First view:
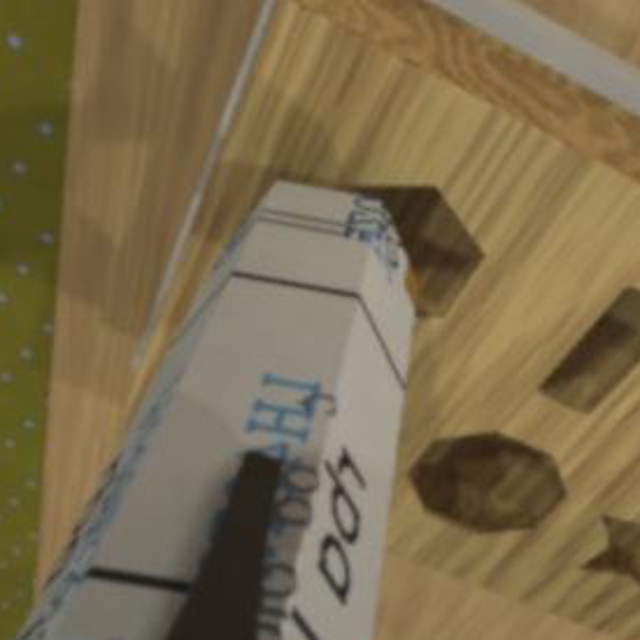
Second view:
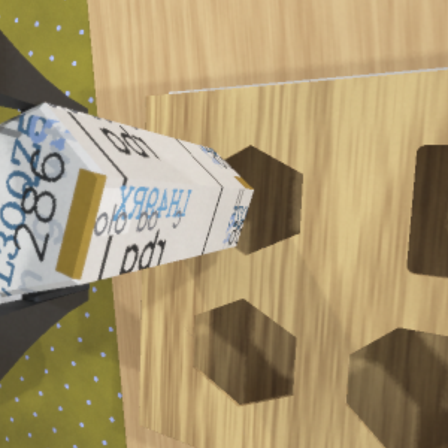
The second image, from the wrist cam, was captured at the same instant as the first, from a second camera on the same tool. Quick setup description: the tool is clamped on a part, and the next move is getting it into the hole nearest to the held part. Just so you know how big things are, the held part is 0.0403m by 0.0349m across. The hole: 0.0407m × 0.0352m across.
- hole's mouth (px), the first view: (393, 255)
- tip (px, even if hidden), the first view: (321, 262)
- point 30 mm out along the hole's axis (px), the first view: (372, 347)
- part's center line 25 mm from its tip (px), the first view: (297, 337)
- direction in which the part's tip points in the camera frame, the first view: [0.06, -0.57, 0.82]
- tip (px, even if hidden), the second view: (197, 203)
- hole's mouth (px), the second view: (247, 201)
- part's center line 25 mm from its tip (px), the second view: (169, 203)
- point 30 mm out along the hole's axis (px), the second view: (220, 208)
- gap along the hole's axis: 1.17 cm
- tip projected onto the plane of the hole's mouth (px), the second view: (209, 201)
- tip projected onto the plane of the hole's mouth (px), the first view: (332, 230)
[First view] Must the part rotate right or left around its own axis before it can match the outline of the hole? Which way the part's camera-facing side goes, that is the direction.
left
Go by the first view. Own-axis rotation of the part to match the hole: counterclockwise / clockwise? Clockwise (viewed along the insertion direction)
counterclockwise
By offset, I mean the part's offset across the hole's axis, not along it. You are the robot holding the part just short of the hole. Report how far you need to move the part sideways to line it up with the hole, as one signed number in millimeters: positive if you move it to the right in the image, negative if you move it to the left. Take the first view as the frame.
+14.1 mm
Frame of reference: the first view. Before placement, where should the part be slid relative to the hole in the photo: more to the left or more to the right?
It should be slid more to the right.
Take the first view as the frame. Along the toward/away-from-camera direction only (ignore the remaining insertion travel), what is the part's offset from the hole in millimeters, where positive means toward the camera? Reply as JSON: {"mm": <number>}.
{"mm": 1.8}
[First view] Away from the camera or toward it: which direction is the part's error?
Toward the camera.
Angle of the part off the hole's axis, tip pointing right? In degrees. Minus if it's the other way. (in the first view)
-1
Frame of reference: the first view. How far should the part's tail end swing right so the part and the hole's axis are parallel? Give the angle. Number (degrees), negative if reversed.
-1
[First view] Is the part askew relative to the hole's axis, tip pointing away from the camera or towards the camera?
away
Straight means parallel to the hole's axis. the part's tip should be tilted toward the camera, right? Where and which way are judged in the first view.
yes
